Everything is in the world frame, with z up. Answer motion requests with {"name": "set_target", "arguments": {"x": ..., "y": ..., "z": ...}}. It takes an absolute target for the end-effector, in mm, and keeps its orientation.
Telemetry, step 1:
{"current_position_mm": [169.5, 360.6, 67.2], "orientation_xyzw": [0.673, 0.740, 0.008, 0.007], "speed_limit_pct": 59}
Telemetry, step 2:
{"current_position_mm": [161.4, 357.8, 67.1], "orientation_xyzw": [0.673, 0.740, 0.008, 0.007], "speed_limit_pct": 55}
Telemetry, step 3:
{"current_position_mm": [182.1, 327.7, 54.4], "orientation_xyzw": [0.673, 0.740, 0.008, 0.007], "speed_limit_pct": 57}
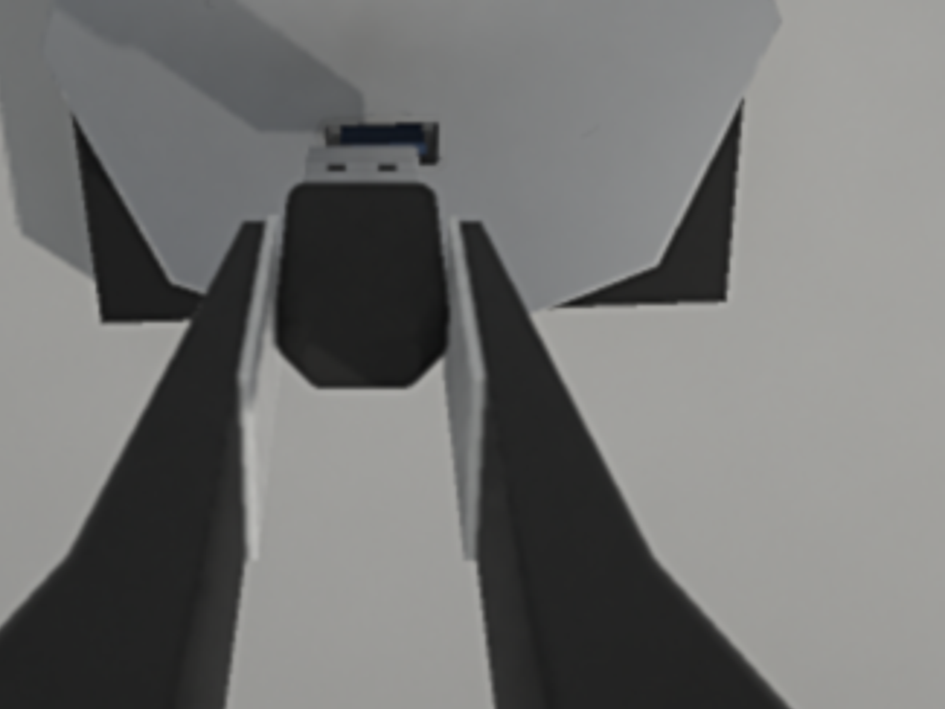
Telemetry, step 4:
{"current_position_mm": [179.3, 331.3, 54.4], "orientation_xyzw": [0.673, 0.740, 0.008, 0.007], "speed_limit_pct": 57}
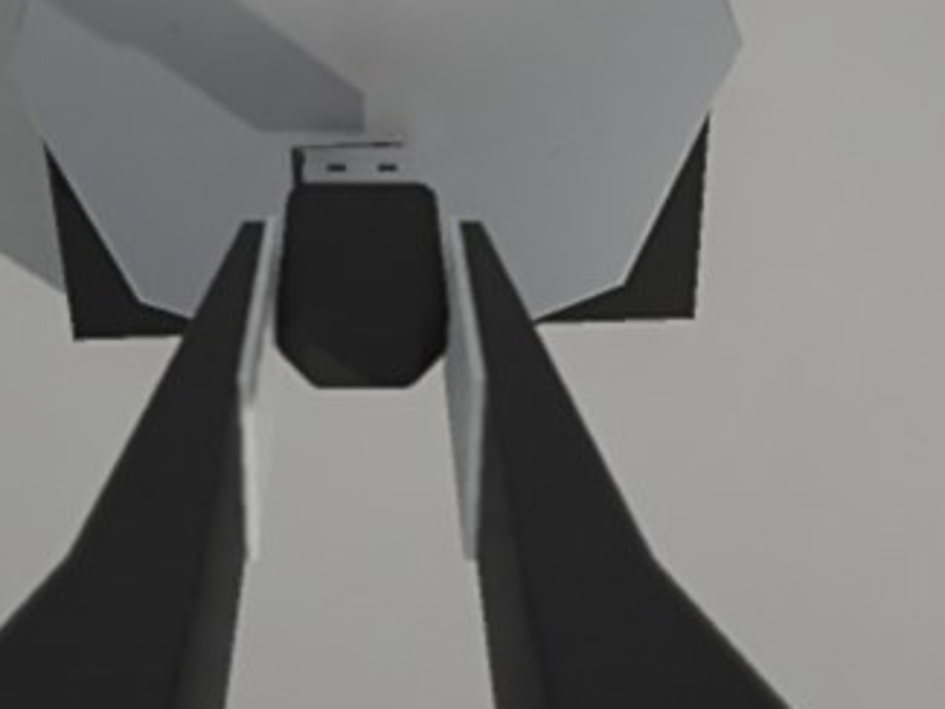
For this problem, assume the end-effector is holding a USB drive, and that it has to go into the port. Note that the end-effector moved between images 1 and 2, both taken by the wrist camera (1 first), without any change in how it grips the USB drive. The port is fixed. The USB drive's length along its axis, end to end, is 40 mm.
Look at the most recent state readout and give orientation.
[0.673, 0.740, 0.008, 0.007]
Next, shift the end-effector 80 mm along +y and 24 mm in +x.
{"name": "set_target", "arguments": {"x": 203.3, "y": 411.3, "z": 54.4}}
